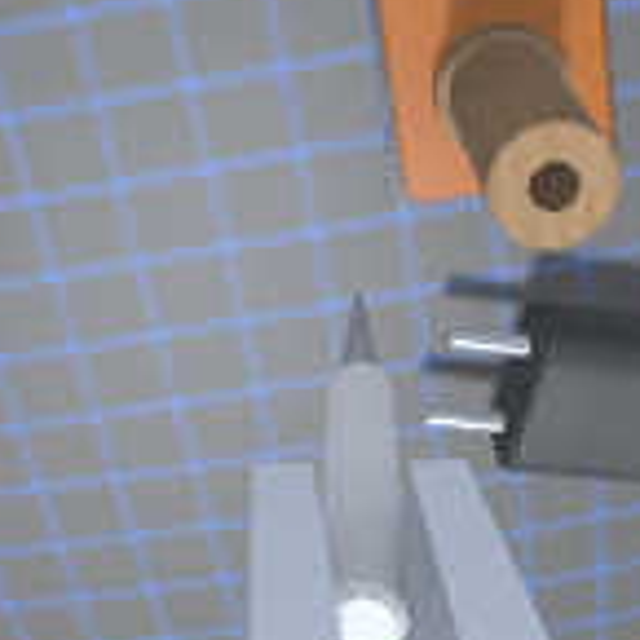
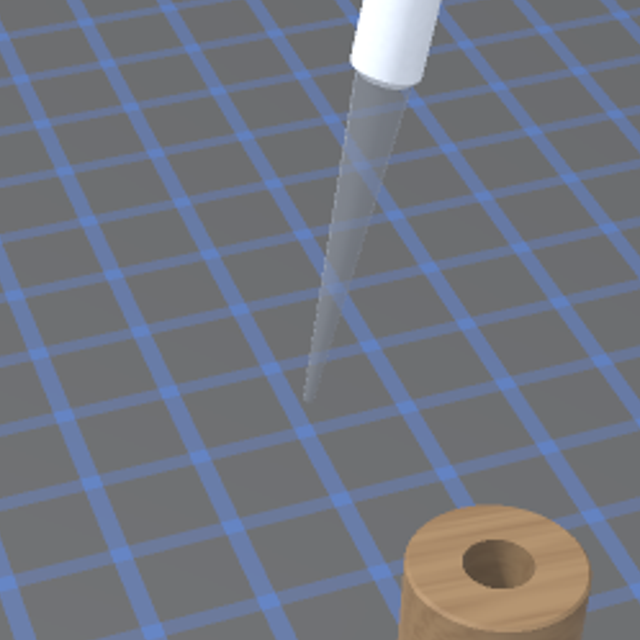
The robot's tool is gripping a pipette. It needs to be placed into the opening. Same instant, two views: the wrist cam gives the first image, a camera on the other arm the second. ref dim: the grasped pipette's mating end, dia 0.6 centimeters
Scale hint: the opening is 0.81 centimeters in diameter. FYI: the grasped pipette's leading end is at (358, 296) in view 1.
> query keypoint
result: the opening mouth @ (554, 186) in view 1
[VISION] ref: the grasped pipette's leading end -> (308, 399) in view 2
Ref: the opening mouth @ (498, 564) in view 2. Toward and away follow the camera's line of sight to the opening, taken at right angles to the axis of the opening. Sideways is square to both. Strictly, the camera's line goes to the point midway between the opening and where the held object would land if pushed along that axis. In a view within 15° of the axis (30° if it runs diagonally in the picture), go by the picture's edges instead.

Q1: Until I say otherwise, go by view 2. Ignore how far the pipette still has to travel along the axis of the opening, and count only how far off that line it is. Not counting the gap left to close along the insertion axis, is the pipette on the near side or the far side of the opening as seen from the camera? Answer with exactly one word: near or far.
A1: far
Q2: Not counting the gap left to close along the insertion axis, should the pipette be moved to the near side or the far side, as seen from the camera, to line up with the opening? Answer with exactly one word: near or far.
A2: near
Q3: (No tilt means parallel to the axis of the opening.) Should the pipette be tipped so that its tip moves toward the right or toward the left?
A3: Its tip should move toward the right.
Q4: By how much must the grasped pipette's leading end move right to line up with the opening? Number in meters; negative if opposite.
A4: 0.0229
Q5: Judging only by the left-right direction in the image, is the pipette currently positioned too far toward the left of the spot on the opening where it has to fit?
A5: Yes
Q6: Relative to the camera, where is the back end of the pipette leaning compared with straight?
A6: Away from the camera
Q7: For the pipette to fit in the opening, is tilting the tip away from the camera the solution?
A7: Yes
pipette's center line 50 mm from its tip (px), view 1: (360, 420)
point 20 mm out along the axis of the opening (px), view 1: (585, 244)
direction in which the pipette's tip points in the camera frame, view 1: [0.13, -0.17, 0.98]
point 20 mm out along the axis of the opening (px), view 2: (518, 417)
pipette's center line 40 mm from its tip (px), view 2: (384, 73)
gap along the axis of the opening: 0.0014 m
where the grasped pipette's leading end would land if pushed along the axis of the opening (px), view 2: (307, 409)
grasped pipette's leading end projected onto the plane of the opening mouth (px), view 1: (357, 292)
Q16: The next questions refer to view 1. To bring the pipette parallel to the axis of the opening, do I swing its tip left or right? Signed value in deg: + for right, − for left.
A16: 0
